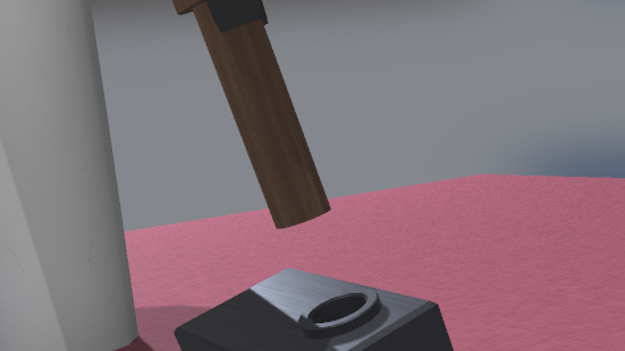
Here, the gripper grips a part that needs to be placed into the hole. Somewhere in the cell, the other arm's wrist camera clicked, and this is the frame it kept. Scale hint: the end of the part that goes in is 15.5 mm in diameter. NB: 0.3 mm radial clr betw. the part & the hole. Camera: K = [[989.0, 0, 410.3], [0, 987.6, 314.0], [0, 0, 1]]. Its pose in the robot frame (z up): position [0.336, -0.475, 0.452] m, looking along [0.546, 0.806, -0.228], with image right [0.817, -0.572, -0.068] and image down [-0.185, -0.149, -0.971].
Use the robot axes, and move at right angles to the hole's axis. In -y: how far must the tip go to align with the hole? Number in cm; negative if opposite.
0.39
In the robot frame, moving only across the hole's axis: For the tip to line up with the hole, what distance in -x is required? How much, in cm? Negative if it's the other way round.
0.18
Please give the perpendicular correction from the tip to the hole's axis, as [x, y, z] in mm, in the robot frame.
[-1.8, -3.9, -0.5]
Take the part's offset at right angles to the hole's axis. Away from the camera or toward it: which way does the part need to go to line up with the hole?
toward
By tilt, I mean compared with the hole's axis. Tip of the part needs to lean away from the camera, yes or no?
Yes
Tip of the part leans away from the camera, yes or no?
No
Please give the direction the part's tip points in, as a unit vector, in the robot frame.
[0.23, -0.12, -0.97]
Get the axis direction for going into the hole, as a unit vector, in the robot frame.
[0.29, 0.00, -0.96]
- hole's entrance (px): [337, 307]
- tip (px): [303, 218]
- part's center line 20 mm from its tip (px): [276, 147]
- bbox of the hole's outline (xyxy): [310, 293, 365, 322]
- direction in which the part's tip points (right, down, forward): [0.32, 0.91, 0.24]
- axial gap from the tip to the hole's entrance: 2.55 cm
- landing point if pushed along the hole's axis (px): [335, 302]
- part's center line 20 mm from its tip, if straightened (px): [277, 148]
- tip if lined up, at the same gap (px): [305, 222]
